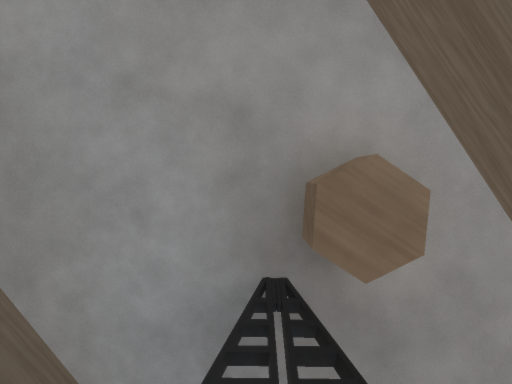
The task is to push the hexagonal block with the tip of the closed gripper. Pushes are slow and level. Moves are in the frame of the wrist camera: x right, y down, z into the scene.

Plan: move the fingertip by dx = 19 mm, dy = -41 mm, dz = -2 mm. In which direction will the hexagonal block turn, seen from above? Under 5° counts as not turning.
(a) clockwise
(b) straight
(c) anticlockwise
a

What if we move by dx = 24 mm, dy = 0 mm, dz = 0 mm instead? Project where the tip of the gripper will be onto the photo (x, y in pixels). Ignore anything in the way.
[319, 282]
